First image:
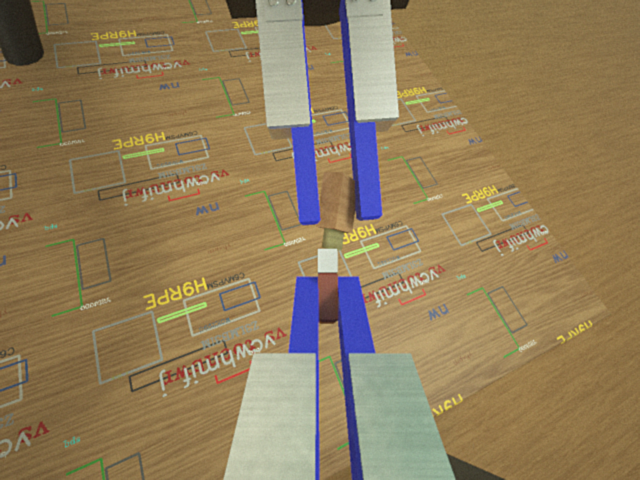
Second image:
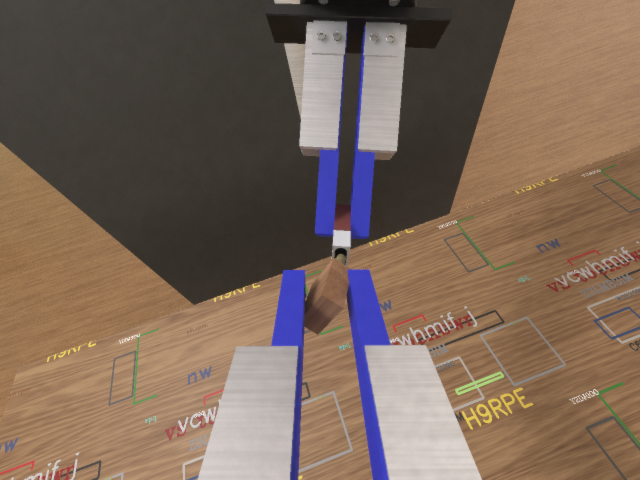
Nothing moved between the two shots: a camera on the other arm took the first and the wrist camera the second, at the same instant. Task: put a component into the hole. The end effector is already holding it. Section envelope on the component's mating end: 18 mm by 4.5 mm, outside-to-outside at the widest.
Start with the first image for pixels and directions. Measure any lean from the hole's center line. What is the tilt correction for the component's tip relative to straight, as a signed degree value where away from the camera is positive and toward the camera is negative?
-16°

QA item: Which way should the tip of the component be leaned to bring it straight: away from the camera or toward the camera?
The tip should be leaned 16° toward the camera.

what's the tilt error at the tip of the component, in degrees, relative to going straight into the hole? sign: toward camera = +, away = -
-16°

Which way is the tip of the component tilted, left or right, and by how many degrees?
Left, 9 degrees

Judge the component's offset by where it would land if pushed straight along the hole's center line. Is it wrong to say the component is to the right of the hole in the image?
No
